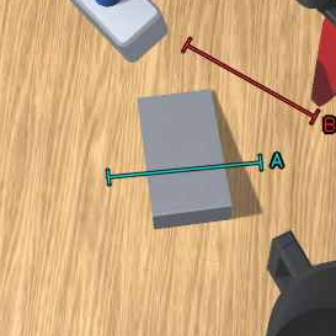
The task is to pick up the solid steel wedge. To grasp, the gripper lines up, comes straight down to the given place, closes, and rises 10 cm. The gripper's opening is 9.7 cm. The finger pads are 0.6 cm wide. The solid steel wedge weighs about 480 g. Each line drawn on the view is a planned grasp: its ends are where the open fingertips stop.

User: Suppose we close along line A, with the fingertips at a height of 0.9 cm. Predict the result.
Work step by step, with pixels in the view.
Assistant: Open fingertips: (108, 177) and (260, 162)
Way in: clear.
The fingers overlap it by 0.9 cm from their tips.
Width at the pads: 4.8 cm
Once gripped, the pads press on it head-on.
Weight: about 480 g
Center of mass: (185, 170), 0.1 cm horizontally from the middle of where it's gripped
The pads can hold that.
Answer: It's held firmly, and lifts cleanly.
